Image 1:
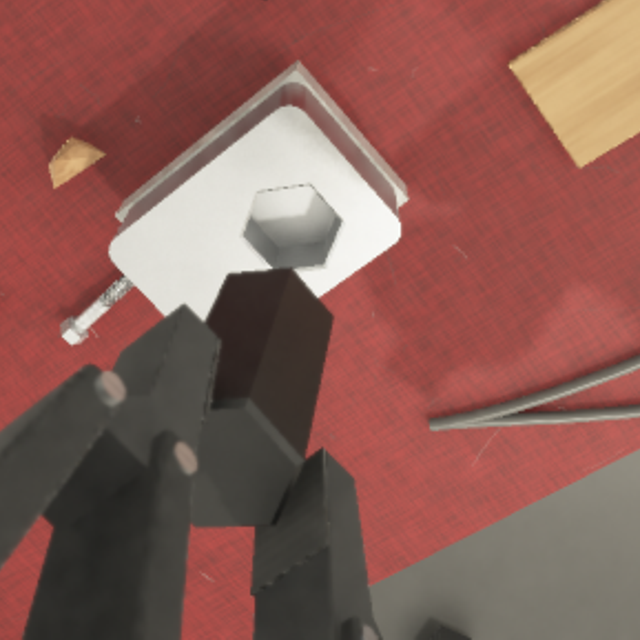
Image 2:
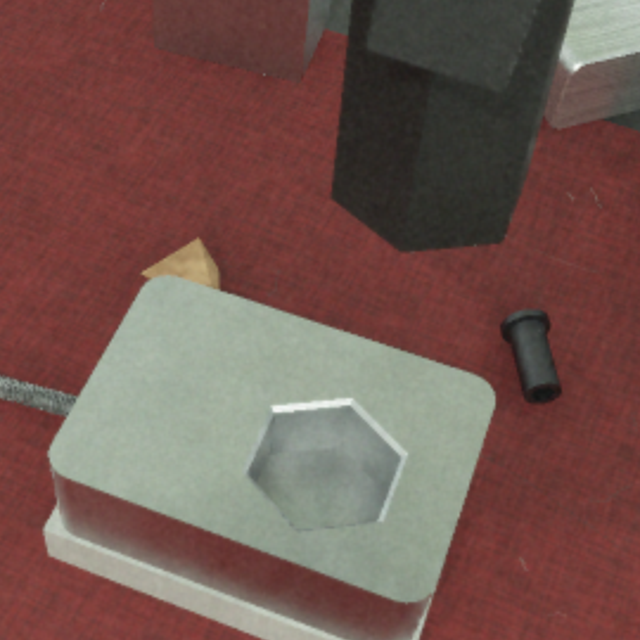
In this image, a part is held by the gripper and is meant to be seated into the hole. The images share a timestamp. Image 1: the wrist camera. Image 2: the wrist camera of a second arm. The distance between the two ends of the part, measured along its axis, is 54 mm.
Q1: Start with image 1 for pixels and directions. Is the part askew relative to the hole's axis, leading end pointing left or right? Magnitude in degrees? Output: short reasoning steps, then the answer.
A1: Leading end at [270, 319]
50 mm back along its center line: [224, 455]
If it were straight, that would be at [250, 464]
The difference has a component of 27.2 px left
At about 5.37 px/mm, that's 27.2 / 5.37 = 5.1 mm
Its back end leans asin(5.1 / 50) = 6° that way, so its leading end points right
So: Right, 6°

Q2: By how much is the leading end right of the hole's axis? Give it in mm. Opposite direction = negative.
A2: -2.7

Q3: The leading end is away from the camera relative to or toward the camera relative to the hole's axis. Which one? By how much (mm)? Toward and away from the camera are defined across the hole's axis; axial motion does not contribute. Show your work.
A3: Image 1: leading end at [270, 319], hole at [291, 230]
Image 2: leading end at [427, 195], hole at [325, 462]
Let g be the gap along the axis, d the offset away from image 1's camera, and s the offset to the right in image 1
s ≈ -2.7 mm
In image 1 it looks 21.6 mm out along the axis: 0.44 g + 0.9 d + 0.01 s = 21.6
In image 2 it looks 44.5 mm out along the axis: 0.53 g - 0.47 d - 0.7 s = 44.5
Solving: g = 70.9 mm, d = -10.7 mm
So: Toward, 10.7 mm
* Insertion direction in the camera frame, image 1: [0.07, -0.31, 0.95]
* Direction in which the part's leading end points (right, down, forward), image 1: [0.17, -0.28, 0.95]
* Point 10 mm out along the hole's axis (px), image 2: [330, 436]
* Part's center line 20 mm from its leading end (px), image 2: [448, 86]
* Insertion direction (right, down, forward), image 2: [-0.02, 0.55, 0.84]
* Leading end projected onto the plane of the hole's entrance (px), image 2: [366, 437]
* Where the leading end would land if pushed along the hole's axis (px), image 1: [287, 199]
